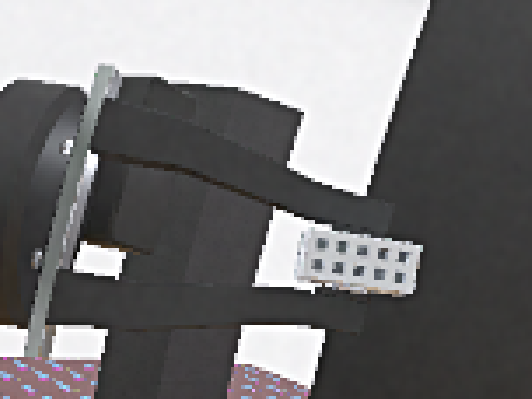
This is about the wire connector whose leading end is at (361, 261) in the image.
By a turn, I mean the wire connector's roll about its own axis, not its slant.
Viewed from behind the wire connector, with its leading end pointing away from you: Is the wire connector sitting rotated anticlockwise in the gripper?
No
